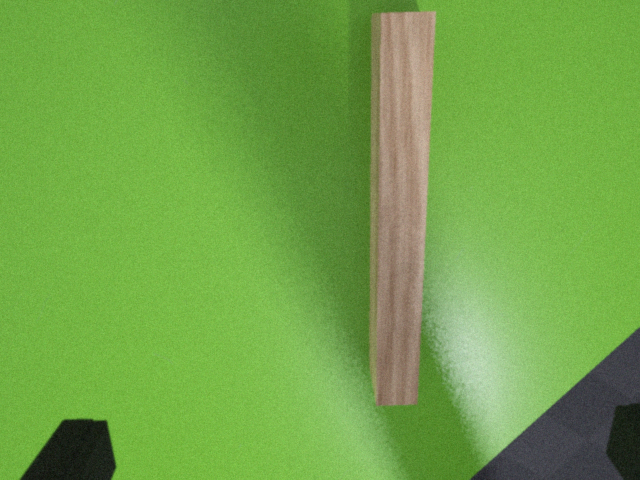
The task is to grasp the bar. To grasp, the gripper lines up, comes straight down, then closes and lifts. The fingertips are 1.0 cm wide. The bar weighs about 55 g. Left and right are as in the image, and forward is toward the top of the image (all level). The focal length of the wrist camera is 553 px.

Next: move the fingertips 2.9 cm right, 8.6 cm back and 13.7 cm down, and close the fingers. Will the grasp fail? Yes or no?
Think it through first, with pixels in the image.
Open fingertips: (300, 376) and (484, 371)
Their height above the table: 2.0 cm
Way in: clear.
The fingers overlap it by 1.0 cm from their tips.
Width at the pads: 1.7 cm
Once gripped, the pads press on it head-on.
Weight: about 55 g
Center of mass: (396, 222), 7.2 cm horizontally from the middle of where it's gripped
The pads can hold that.
Answer: No

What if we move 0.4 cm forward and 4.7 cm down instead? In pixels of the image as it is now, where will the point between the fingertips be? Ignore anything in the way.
(345, 289)

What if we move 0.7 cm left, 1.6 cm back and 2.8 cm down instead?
(318, 405)

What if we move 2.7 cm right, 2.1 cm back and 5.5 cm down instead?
(438, 357)

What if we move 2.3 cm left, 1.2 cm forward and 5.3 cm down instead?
(251, 251)

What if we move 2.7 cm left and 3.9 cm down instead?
(233, 320)
